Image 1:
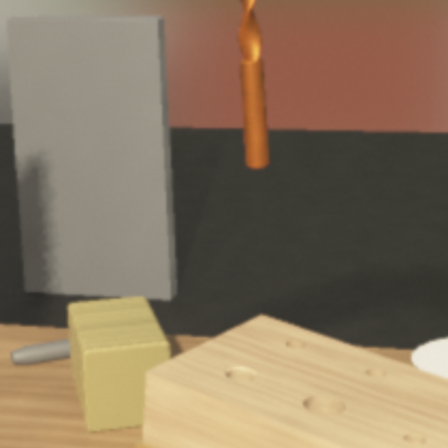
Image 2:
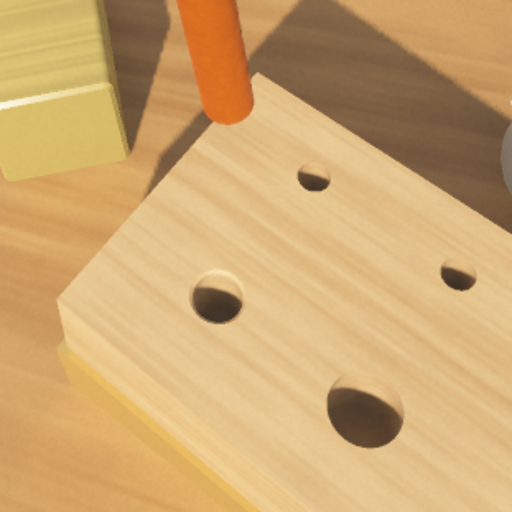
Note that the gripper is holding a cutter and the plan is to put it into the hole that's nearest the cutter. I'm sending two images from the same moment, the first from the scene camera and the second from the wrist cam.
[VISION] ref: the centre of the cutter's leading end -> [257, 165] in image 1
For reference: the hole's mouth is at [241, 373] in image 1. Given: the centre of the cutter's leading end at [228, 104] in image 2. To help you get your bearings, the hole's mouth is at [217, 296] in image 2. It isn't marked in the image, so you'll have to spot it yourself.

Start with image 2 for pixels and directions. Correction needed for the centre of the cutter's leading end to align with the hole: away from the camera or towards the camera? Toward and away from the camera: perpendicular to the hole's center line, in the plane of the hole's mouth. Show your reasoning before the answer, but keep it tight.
Image 2: leading end at [228, 104], hole at [217, 296]
Image 1: leading end at [257, 165], hole at [241, 373]
Let g be the gap along the axis, d the offset away from image 2's camera, and s the offset to the right in image 2
s ≈ 0.2 mm
In image 2 it looks 31.0 mm out along the axis: 0.38 g + 0.93 d = 31.0
In image 1 it looks 76.1 mm out along the axis: 0.91 g + 0.42 d = 76.1
Solving: g = 84.1 mm, d = -1.0 mm
Final answer: away

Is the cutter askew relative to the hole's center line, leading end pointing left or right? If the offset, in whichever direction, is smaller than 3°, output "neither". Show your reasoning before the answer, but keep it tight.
Leading end at [228, 104]
20 mm back along its center line: [214, 40]
If it were straight, that would be at [232, 37]
The difference has a component of 17.3 px left
At about 6.52 px/mm, that's 17.3 / 6.52 = 2.7 mm
Its rear end leans asin(2.7 / 20) = 8° that way, so its leading end points right
Final answer: right

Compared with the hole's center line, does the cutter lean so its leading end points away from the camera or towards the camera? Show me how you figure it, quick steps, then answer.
If it were straight, the cutter would be seen about 31° from end-on
It's seen about 30° from end-on
Its rear end leans 31 - 30 = 1° towards the camera, so its leading end points away from the camera
Final answer: away
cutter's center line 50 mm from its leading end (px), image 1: [249, 32]
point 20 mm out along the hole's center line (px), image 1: [244, 326]
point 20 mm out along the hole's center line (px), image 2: [219, 259]
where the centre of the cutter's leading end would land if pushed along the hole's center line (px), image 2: [218, 300]
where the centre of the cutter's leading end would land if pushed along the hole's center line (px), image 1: [241, 374]

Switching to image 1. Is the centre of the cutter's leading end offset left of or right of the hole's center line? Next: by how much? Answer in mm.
right, 0.2 mm
